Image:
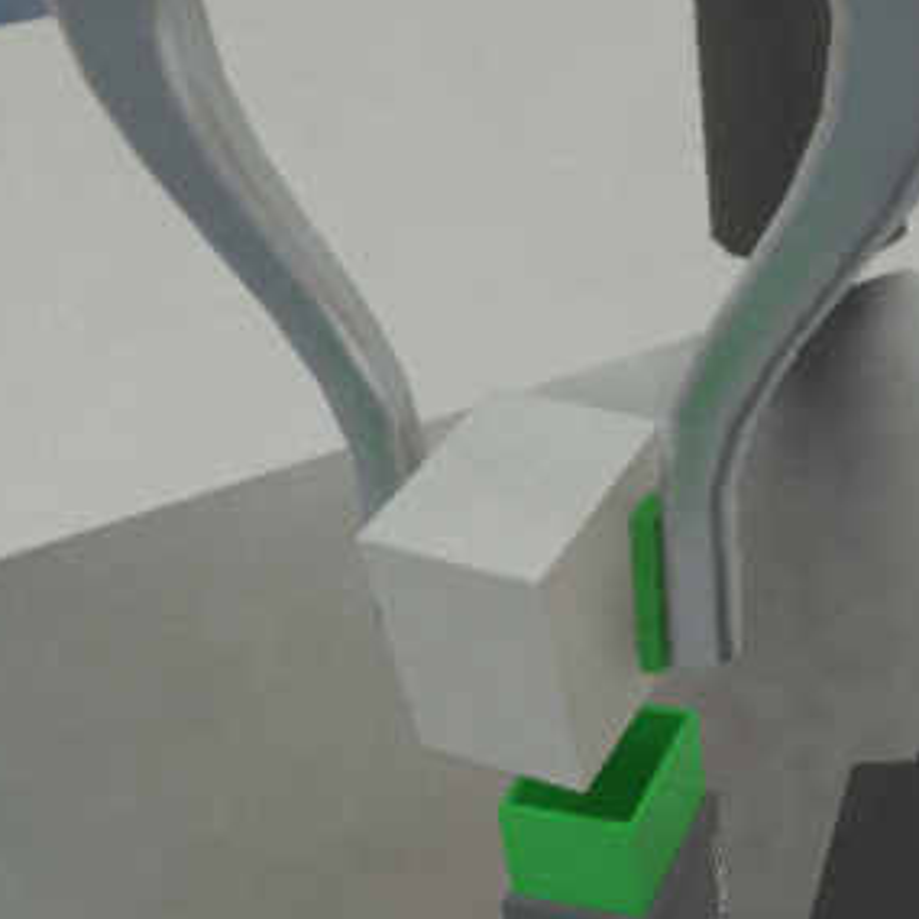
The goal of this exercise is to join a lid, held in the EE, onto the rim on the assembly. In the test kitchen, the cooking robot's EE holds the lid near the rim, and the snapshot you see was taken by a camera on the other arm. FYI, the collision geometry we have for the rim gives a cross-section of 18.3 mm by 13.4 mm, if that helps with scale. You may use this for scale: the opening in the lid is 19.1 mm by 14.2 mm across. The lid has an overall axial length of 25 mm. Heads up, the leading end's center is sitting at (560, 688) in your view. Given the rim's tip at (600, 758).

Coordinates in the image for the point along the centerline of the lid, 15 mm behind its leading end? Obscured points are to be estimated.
(533, 567)
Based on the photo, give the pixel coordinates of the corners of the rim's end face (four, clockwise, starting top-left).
(571, 691), (697, 710), (632, 833), (496, 809)
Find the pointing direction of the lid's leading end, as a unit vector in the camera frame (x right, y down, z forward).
[0.07, 0.72, 0.69]
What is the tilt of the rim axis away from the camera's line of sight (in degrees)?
51
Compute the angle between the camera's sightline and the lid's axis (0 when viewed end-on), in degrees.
45
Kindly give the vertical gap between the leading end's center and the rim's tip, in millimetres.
7.6
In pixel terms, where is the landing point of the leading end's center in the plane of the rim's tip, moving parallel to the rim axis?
(570, 751)
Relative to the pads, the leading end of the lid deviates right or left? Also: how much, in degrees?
1° left
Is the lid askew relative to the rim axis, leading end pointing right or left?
right
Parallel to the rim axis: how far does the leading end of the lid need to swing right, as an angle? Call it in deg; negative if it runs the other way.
-3
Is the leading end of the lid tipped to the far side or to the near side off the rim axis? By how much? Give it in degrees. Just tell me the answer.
8° to the far side
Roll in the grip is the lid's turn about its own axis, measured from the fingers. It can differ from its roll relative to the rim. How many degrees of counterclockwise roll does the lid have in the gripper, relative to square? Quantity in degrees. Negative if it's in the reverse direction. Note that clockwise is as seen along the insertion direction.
-7
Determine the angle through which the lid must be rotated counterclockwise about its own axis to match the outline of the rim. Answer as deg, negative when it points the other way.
7
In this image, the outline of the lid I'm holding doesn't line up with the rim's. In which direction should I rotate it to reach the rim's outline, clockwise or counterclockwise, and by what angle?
Counterclockwise, 7°.
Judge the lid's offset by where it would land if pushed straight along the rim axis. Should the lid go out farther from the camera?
No
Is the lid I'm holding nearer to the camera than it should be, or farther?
It's farther than it should be.
